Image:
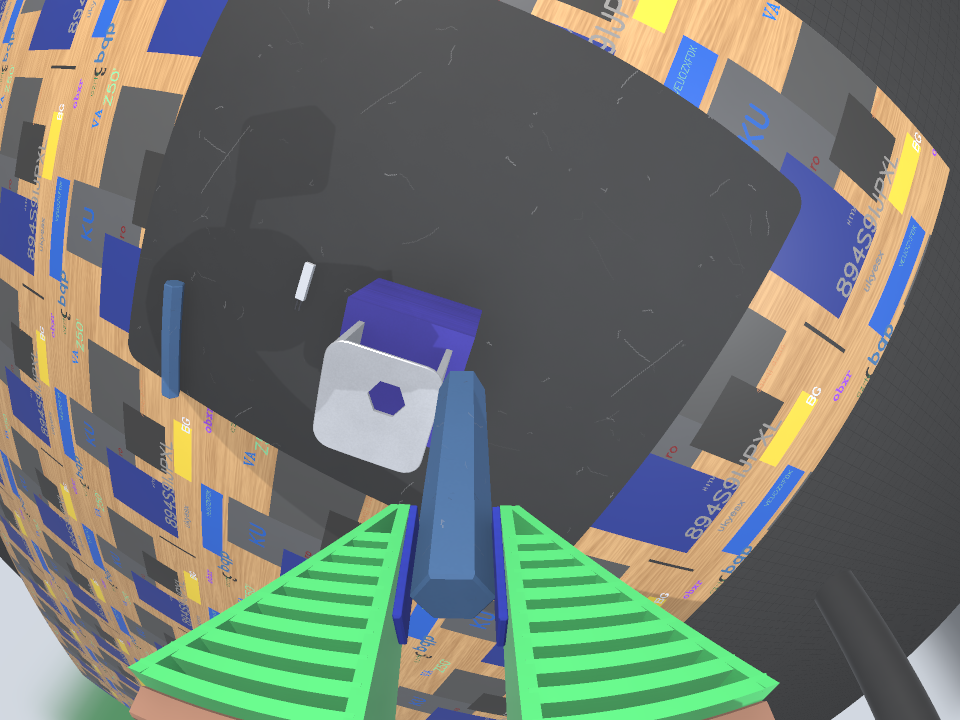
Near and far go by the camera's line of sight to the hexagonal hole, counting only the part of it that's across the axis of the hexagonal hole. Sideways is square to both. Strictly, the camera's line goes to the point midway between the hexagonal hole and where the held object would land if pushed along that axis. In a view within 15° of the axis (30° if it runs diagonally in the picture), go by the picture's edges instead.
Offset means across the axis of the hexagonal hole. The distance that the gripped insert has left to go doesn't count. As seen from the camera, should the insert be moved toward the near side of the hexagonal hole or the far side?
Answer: far

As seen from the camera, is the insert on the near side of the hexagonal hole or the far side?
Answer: near

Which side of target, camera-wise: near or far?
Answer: Near.

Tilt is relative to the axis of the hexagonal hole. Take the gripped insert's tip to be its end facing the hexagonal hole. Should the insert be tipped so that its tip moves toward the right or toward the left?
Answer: Its tip should move toward the right.

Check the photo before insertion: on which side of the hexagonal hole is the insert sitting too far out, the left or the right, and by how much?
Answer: The right, 24 mm

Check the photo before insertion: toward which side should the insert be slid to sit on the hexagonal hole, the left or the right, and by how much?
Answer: The left, 24 mm

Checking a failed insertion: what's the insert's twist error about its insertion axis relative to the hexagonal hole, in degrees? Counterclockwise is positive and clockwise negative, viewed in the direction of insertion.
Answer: 17°

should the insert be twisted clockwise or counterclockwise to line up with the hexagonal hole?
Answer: clockwise

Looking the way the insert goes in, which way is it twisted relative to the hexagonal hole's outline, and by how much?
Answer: Counterclockwise, 17°
